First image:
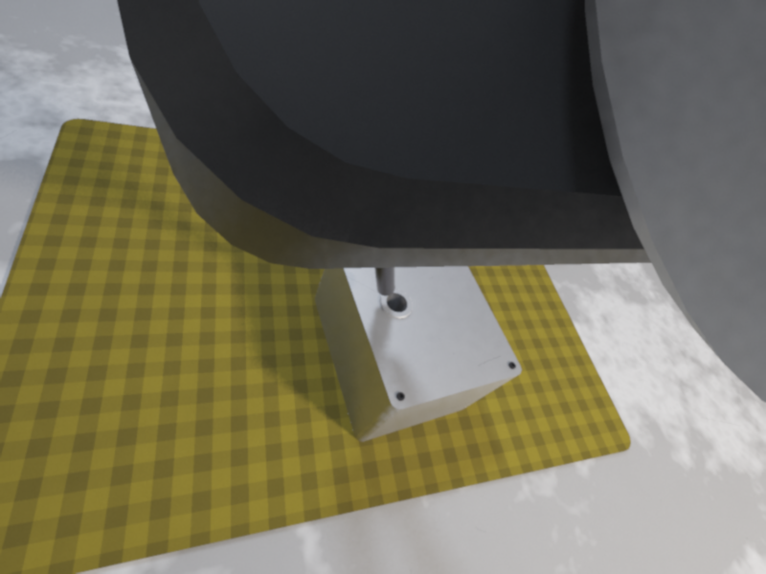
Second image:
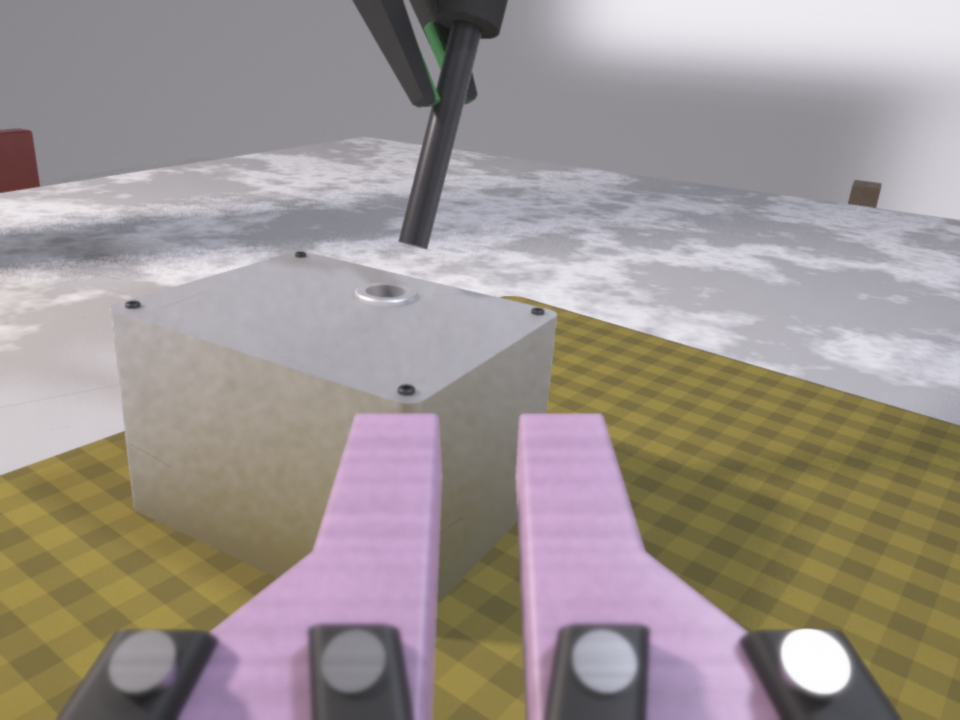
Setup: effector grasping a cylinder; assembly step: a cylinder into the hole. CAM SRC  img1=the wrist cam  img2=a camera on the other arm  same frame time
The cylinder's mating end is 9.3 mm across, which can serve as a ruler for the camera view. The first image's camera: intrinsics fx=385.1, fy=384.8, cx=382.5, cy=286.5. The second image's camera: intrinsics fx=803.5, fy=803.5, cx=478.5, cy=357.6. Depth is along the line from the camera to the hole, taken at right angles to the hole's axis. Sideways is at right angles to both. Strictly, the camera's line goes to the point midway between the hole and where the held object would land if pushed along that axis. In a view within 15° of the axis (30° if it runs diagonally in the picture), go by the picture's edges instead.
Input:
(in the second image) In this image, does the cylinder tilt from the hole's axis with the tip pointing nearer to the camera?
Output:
yes
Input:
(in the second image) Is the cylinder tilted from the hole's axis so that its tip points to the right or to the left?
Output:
left
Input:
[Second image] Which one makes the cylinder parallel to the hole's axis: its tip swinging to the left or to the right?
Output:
right
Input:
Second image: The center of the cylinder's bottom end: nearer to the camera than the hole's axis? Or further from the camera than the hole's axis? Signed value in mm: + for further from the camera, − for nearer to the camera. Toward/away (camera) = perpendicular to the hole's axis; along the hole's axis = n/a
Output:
7
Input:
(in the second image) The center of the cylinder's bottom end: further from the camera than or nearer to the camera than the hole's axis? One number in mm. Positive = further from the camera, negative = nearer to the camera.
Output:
7
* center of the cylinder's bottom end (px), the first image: (385, 287)
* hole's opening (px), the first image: (396, 302)
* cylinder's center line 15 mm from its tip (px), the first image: (384, 272)
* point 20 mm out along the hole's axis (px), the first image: (410, 281)
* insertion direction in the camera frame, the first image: [-0.31, 0.54, 0.78]
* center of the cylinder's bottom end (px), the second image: (412, 245)
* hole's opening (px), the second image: (385, 291)
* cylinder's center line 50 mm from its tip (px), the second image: (453, 84)
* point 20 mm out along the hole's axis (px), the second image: (386, 226)
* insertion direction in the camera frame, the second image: [-0.06, 0.92, 0.38]
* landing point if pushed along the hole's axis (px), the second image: (411, 285)
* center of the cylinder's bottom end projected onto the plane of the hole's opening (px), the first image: (378, 300)
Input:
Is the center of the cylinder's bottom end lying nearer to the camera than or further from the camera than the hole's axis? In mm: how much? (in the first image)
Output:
nearer, 6 mm
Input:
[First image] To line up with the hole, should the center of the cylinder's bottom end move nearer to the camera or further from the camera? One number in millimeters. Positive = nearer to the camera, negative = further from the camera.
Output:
-6
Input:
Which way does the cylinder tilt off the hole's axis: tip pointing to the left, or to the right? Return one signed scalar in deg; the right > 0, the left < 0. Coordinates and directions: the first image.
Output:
15
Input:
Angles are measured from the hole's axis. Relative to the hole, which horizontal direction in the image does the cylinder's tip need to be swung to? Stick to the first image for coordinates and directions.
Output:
Left
